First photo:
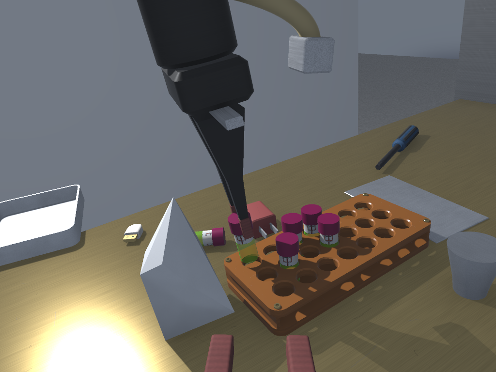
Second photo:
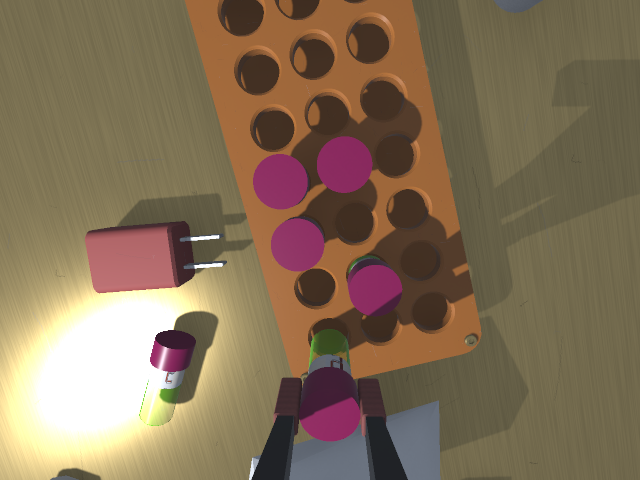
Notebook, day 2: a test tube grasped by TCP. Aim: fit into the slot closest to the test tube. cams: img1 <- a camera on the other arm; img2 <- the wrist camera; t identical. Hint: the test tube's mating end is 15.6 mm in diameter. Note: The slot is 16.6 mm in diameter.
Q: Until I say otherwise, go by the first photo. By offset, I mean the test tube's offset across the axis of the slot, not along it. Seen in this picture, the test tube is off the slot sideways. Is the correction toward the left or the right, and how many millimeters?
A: Toward the right, 1.7 mm

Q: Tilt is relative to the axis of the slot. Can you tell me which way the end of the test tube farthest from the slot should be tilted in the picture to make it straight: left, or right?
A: Right

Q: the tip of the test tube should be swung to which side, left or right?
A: left

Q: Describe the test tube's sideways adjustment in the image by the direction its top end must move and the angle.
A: Right, 5°
